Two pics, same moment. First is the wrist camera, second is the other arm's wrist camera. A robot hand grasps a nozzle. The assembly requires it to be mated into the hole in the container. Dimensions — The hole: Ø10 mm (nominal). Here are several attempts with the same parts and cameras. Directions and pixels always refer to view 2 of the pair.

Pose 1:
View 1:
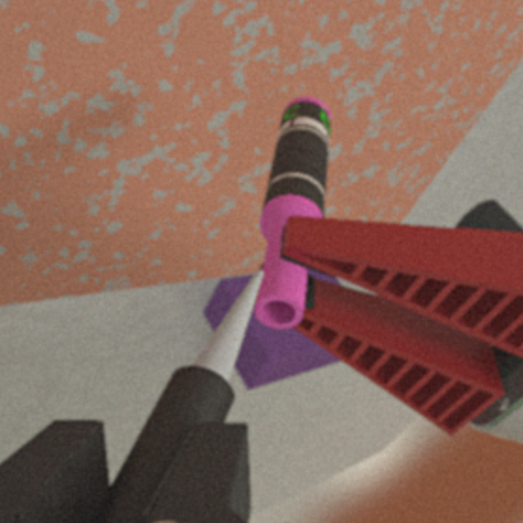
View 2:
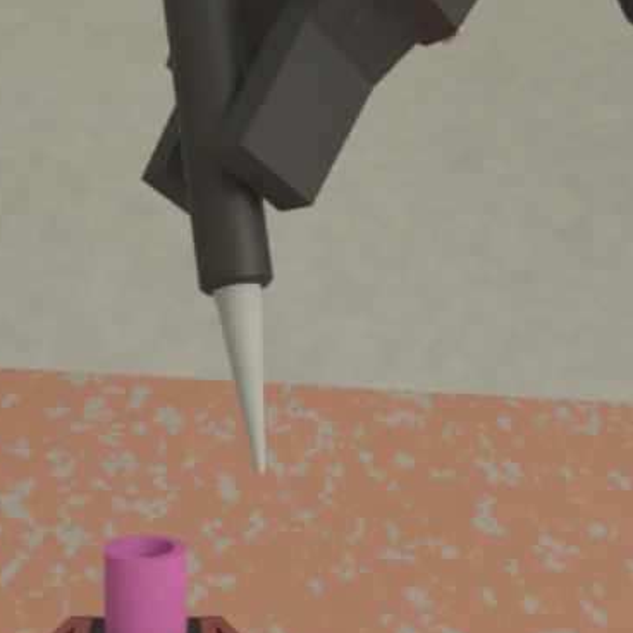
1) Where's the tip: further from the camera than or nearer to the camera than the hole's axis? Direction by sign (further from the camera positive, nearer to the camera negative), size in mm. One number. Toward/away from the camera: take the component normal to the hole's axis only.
14

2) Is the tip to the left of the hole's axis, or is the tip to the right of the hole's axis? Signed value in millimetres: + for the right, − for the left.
20
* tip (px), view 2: (260, 472)
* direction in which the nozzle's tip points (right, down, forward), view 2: [0.12, 0.99, -0.04]

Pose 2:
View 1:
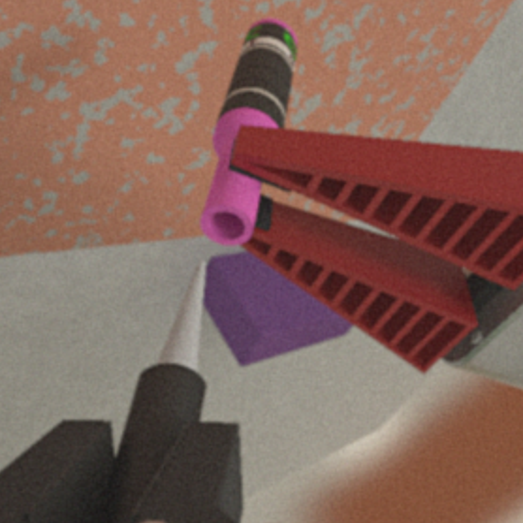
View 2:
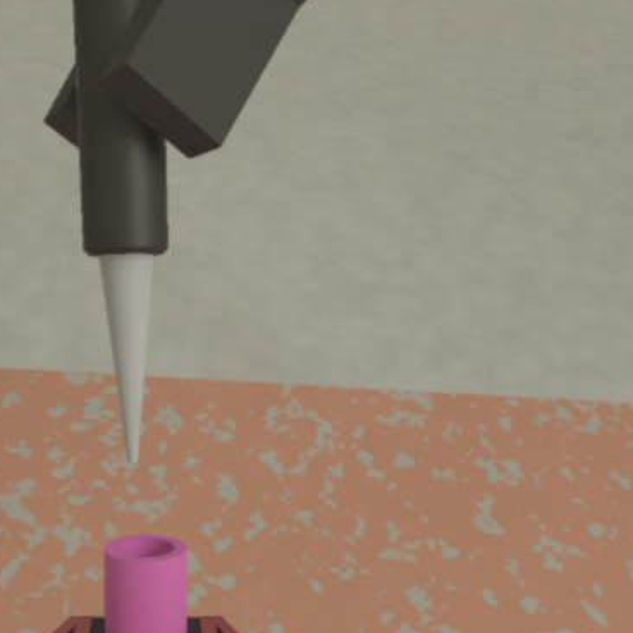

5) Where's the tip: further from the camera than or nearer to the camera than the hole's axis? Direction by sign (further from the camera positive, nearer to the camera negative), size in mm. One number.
3

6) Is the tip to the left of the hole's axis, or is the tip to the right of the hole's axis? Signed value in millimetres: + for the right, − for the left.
-2
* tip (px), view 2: (132, 461)
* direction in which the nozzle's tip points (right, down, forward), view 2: [0.02, 0.99, 0.16]

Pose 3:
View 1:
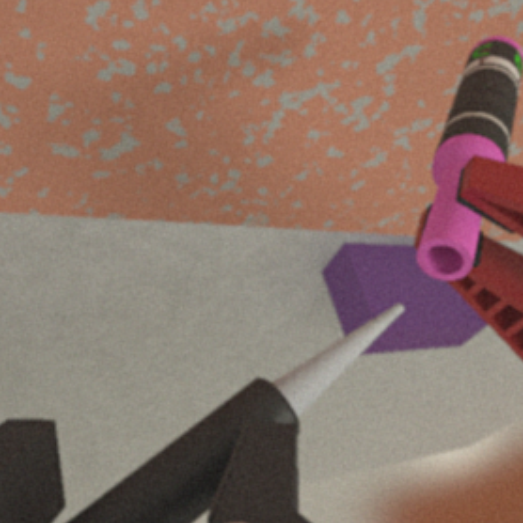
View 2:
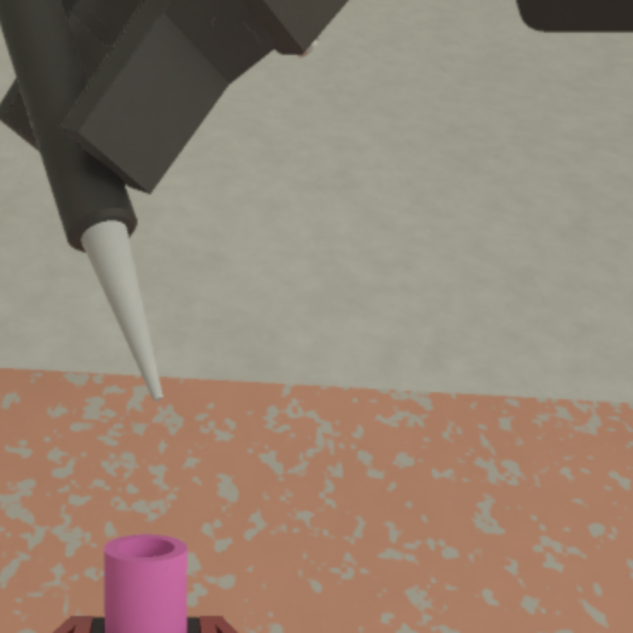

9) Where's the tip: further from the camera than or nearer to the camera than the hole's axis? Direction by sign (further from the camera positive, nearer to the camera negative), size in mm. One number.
8

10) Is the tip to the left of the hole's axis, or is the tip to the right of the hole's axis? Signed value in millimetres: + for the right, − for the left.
2
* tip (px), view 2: (158, 399)
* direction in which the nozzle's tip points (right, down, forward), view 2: [0.30, 0.91, -0.29]

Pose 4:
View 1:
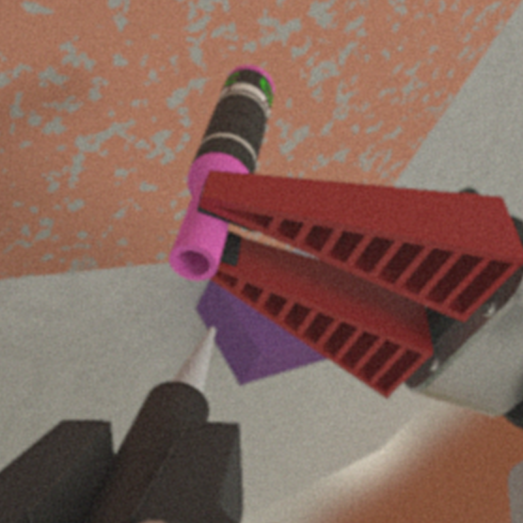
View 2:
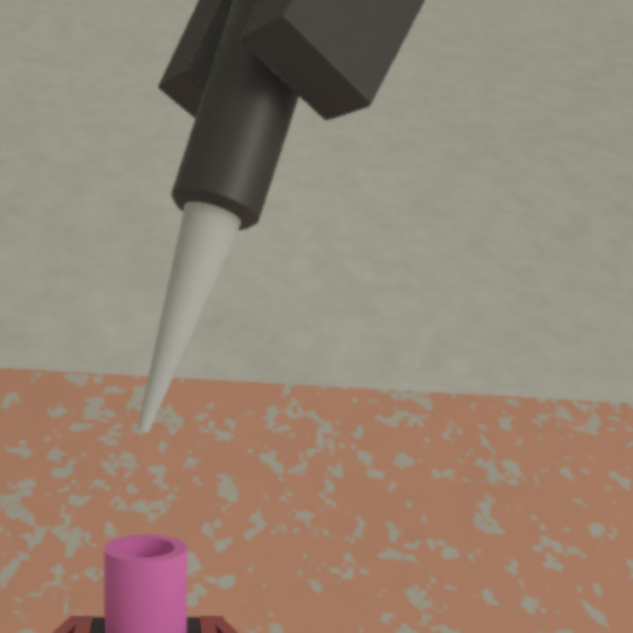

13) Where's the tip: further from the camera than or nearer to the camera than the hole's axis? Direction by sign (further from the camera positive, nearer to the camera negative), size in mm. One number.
-10

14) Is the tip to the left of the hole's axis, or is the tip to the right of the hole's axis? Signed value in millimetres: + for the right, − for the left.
0
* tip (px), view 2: (142, 431)
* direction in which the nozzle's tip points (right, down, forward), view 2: [-0.31, 0.95, -0.01]
